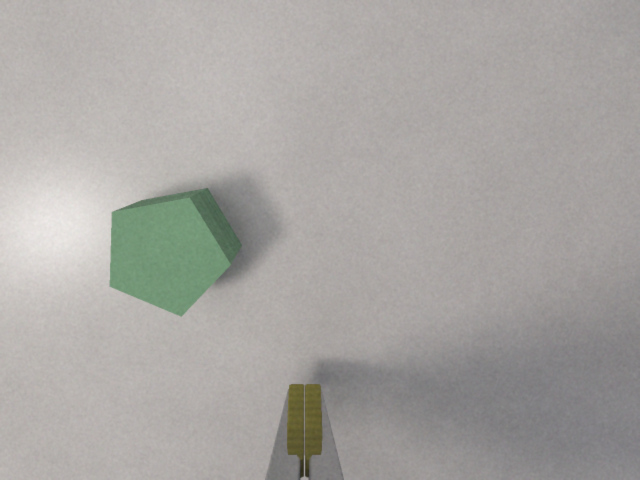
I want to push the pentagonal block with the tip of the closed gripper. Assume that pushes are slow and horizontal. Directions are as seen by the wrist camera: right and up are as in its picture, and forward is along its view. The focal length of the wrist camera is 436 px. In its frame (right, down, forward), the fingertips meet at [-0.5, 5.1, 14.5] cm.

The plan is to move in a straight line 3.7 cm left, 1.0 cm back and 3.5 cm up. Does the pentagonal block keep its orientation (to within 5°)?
No

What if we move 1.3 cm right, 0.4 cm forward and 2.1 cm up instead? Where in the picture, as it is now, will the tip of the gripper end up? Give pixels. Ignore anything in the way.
[343, 327]

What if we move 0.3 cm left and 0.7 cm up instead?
[294, 373]
